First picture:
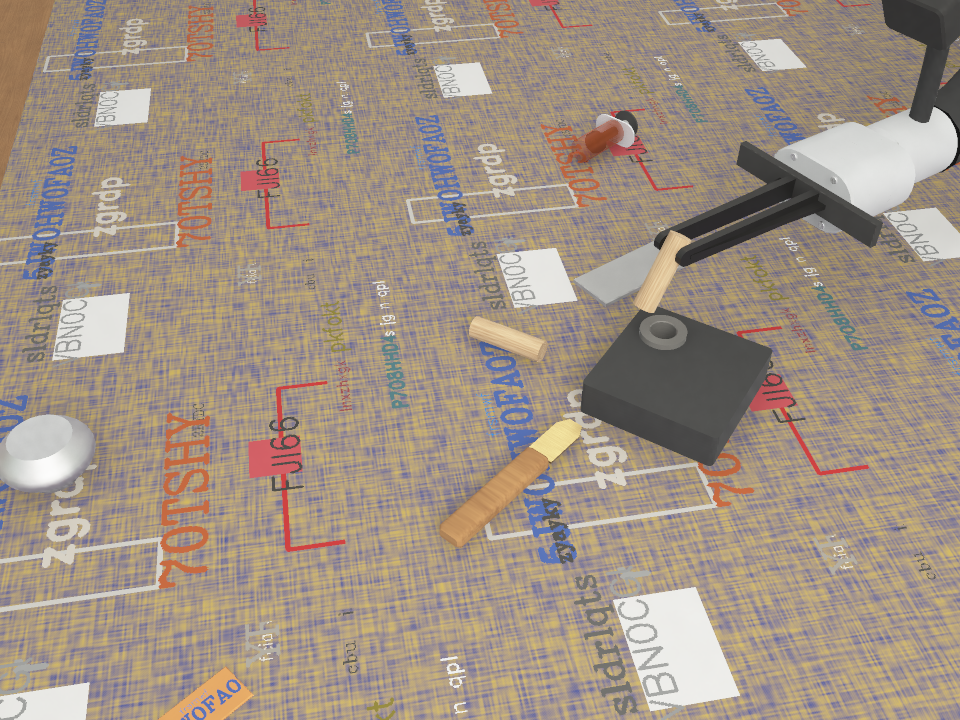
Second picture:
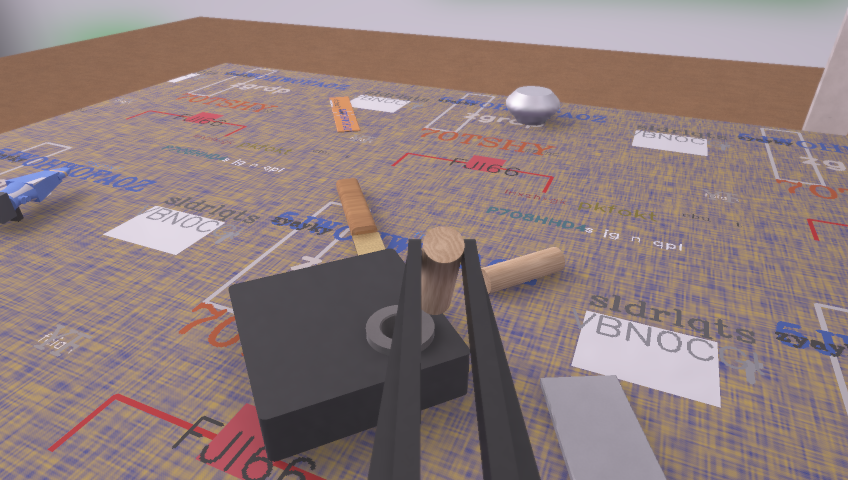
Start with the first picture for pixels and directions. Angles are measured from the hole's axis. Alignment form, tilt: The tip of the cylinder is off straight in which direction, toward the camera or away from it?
The tip is off straight by 25° toward the camera.

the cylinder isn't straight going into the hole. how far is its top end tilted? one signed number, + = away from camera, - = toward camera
+25°

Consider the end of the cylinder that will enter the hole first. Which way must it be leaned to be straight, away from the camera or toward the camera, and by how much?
Away from the camera, 25°

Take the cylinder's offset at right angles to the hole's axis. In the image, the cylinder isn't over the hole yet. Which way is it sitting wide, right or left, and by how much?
Left, 14 mm

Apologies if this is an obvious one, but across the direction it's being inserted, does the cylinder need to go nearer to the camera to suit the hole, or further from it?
nearer

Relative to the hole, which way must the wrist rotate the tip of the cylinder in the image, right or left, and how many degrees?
Right, 18 degrees
